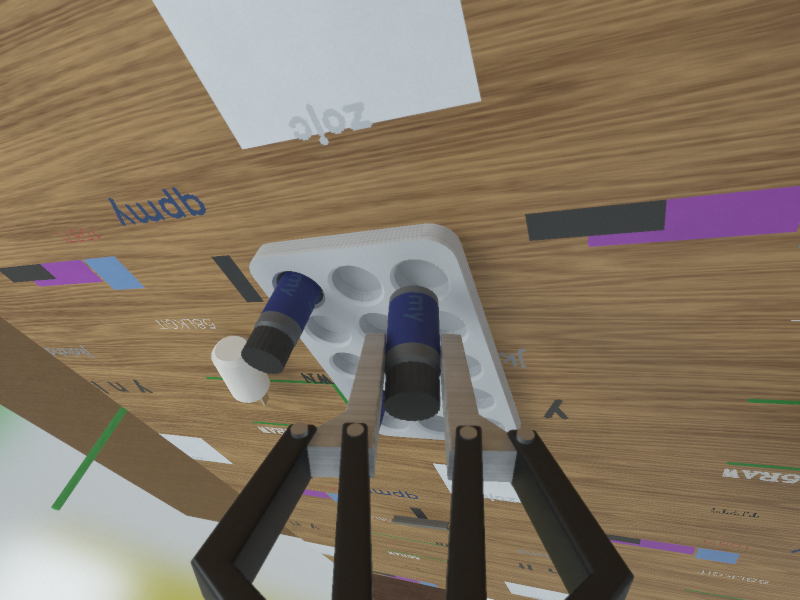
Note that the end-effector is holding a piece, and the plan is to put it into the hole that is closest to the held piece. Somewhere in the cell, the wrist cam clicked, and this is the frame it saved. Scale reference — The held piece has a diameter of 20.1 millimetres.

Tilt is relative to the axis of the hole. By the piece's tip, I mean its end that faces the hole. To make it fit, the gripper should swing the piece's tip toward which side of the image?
Right

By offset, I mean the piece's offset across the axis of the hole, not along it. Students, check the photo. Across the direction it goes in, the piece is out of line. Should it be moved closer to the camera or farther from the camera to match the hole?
Farther

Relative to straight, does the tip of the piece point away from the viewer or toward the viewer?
away

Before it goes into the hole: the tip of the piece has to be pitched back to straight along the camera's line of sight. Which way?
Toward the lens
